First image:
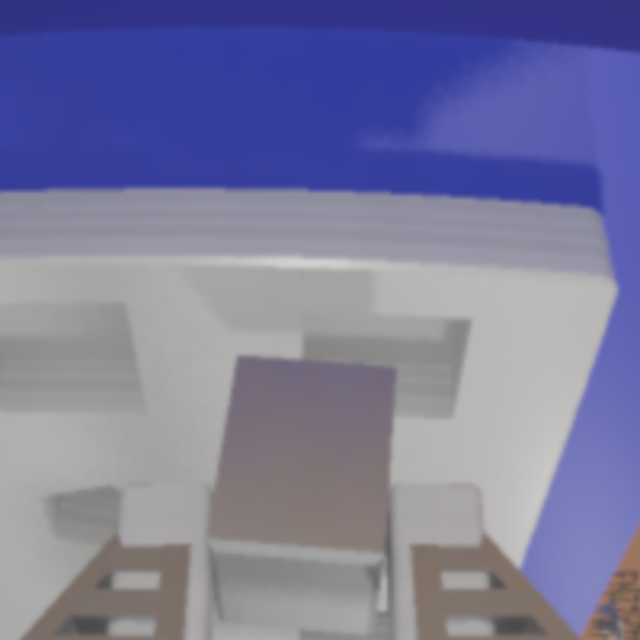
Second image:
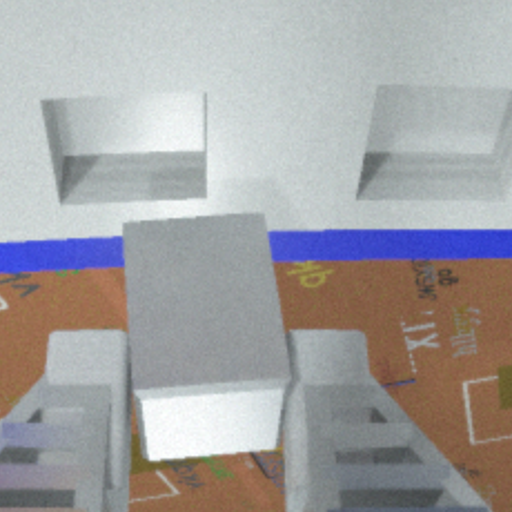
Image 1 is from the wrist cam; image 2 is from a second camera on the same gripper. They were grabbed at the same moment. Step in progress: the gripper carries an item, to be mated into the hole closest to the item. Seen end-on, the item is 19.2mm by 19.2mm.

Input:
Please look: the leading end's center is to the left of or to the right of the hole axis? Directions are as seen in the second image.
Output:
Right

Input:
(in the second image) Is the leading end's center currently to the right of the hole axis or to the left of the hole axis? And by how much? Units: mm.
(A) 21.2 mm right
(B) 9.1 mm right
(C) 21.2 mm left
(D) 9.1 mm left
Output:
B

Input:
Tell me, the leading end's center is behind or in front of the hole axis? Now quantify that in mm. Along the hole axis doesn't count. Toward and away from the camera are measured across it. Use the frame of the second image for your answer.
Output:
Behind, 8.0 mm

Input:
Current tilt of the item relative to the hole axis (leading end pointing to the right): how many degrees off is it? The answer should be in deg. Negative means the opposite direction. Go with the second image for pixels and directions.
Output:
-3
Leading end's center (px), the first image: [316, 403]
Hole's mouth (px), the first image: [382, 368]
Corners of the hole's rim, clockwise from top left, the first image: [301, 311], [472, 318], [452, 419], [301, 413]
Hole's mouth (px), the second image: [128, 151]
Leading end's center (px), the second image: [193, 254]
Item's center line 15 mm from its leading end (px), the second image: [203, 343]
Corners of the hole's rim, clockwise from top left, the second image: [39, 99], [206, 91], [206, 199], [60, 205]
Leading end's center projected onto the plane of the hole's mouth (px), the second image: [190, 186]
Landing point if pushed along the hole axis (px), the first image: [319, 327]

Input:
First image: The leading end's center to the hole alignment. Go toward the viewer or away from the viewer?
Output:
Away
